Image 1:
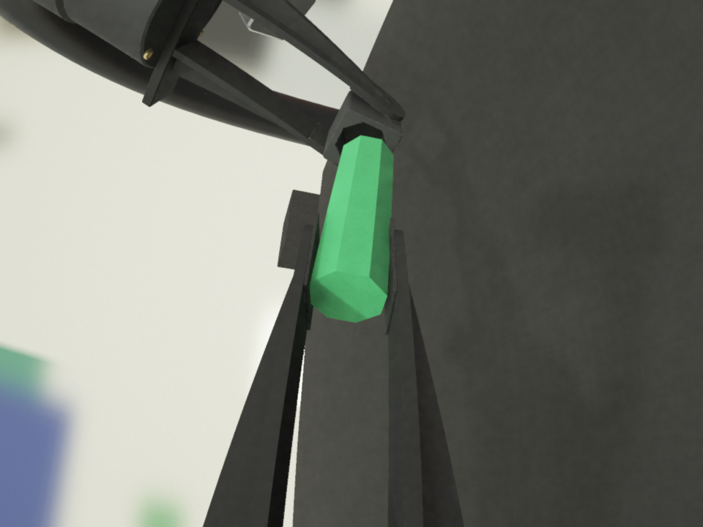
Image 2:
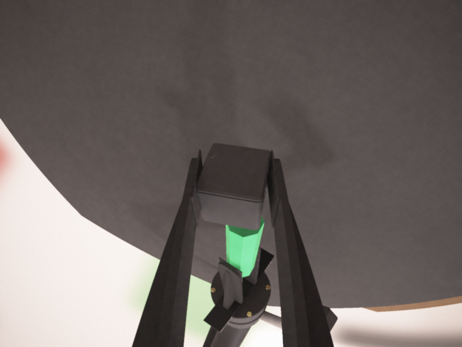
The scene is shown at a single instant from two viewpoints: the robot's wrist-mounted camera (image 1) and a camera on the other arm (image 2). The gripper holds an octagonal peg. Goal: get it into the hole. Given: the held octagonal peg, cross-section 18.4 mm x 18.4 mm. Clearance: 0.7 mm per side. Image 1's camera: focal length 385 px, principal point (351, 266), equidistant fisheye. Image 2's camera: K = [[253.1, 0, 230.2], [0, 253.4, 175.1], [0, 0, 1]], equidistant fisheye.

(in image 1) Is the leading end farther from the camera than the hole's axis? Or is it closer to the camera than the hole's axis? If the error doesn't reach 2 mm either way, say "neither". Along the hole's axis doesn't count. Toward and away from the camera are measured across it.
closer
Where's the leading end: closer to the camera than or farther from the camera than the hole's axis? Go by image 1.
closer
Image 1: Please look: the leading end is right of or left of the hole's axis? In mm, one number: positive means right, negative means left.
2.3
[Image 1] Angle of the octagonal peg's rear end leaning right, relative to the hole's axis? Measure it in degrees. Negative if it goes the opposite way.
-2.7
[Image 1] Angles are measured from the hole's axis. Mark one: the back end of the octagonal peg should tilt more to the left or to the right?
right
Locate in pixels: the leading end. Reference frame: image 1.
(366, 158)
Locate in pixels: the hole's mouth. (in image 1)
(361, 146)
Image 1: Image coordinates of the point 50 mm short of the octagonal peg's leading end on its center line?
(353, 254)
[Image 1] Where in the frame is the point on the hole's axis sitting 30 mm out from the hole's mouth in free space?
(358, 186)
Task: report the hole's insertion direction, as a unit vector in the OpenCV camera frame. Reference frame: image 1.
[0.06, -0.72, 0.69]
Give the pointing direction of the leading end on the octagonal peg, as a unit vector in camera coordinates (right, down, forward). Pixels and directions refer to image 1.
[0.10, -0.72, 0.68]
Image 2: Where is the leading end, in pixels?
(244, 220)
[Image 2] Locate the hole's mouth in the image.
(236, 202)
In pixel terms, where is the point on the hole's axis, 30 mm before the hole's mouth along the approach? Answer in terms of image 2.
(236, 231)
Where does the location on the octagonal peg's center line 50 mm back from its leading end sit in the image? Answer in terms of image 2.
(241, 257)
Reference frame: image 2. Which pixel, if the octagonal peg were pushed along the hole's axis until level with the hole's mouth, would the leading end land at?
(245, 202)
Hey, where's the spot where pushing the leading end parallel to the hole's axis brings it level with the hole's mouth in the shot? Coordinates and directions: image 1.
(367, 138)
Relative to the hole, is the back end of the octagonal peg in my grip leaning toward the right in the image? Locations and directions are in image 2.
No
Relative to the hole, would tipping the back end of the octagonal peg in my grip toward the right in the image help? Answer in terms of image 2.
Yes
